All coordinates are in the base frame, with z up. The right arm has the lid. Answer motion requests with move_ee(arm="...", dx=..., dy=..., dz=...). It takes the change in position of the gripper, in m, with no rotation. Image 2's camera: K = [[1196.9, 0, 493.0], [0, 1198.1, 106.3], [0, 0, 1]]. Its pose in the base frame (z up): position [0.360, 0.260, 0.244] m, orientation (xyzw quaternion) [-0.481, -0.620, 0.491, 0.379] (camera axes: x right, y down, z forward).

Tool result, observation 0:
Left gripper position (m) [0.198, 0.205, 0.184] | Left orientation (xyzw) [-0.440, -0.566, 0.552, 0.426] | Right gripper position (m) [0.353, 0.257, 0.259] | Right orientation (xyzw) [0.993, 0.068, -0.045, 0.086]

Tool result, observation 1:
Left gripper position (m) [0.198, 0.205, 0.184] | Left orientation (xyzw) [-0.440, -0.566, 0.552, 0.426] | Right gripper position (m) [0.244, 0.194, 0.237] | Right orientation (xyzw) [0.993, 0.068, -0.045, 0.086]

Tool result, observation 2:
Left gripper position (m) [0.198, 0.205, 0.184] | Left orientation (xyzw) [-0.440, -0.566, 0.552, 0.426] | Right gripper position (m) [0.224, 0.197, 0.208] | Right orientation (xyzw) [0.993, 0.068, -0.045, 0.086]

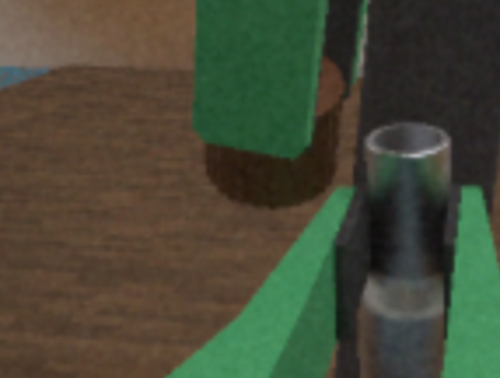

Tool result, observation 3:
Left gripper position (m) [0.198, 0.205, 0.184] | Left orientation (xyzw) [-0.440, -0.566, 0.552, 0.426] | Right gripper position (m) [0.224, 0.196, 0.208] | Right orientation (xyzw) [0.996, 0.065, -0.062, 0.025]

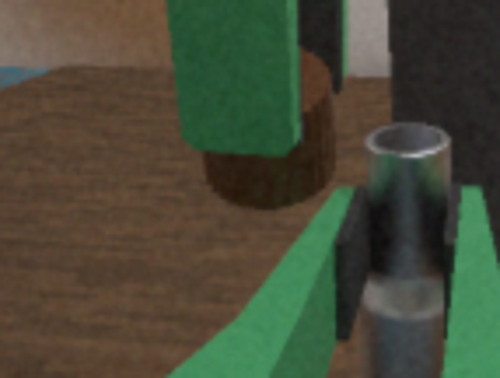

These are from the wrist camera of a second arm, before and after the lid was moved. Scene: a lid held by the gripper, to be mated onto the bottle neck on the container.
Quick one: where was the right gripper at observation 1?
[0.244, 0.194, 0.237]

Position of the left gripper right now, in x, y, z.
[0.198, 0.205, 0.184]

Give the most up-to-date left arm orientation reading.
[-0.440, -0.566, 0.552, 0.426]
